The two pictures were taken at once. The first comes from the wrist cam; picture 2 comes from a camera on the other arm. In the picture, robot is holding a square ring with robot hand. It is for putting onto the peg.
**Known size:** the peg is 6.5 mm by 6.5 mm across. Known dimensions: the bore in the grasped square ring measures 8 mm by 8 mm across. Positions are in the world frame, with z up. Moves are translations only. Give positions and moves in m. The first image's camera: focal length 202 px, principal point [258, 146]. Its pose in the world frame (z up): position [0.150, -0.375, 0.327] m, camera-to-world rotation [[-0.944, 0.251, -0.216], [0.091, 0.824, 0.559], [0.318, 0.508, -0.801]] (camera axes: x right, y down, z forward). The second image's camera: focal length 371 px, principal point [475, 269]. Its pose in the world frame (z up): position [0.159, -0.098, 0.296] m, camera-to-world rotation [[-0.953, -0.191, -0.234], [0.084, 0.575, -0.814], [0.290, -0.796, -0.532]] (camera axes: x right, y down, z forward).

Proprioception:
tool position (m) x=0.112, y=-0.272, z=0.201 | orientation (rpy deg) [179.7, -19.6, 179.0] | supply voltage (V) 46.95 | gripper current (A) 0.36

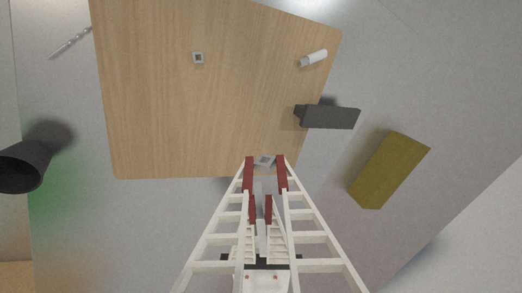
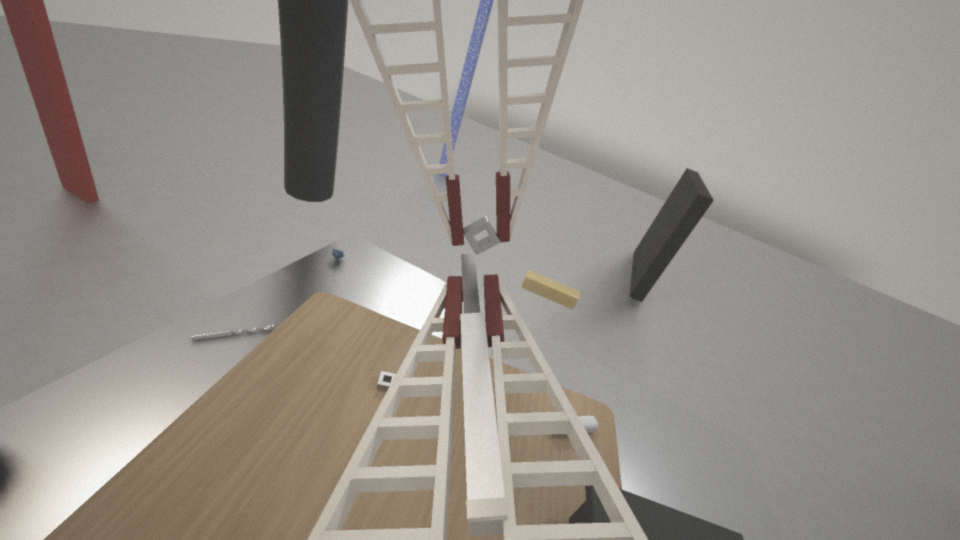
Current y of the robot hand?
-0.272
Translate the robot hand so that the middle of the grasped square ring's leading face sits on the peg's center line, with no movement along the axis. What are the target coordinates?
x=0.120, y=-0.272, z=0.199
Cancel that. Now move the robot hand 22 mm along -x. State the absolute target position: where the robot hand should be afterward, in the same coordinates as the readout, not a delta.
x=0.090, y=-0.272, z=0.201
